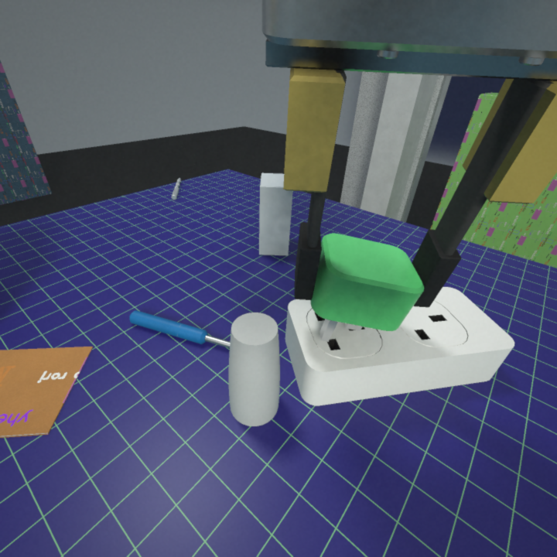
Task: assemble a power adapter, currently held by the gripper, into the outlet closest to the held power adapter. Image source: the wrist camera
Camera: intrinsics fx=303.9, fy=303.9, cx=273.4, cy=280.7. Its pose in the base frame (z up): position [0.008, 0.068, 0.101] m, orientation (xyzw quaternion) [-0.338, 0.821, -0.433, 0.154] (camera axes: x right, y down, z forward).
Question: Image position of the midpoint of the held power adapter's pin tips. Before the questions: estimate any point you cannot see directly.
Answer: [338, 325]
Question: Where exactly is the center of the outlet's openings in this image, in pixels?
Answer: [342, 327]
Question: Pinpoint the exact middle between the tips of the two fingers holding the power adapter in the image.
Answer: [359, 289]
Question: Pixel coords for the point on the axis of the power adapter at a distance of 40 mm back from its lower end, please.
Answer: [367, 266]
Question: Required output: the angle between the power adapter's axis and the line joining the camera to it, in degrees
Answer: 50°
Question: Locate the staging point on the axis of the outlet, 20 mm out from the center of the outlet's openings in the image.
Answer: [349, 299]
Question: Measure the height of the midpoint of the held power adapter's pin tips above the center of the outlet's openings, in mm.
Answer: 3.3 mm
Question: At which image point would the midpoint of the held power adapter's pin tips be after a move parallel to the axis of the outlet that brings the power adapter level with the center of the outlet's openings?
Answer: [337, 329]
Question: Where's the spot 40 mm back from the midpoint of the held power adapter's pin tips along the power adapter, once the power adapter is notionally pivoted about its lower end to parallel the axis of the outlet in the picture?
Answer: [352, 262]
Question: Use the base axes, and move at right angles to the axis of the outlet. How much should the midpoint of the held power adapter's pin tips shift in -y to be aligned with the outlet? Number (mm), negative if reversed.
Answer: 3.0
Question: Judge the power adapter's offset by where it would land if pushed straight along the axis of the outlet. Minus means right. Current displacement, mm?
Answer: 2.4 mm
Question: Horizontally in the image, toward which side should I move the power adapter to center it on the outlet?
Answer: The right.
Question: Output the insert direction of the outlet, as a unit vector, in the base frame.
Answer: [0.00, 0.00, -1.00]
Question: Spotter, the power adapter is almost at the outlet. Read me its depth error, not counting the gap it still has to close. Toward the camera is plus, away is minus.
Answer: +2.2 mm
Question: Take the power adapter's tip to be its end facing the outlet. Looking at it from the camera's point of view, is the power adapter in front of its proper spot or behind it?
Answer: front
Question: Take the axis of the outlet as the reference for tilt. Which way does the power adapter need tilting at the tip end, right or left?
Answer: Right
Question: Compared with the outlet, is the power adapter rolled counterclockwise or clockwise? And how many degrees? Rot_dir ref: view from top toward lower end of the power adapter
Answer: Clockwise, 13°
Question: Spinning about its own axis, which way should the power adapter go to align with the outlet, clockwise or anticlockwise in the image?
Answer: It should go anticlockwise.
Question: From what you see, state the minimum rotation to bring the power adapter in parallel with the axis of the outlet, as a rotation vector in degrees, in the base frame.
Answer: [-5, 9, 0]
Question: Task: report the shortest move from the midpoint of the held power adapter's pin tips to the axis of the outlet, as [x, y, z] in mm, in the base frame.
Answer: [-1.3, -3.0, 0.0]
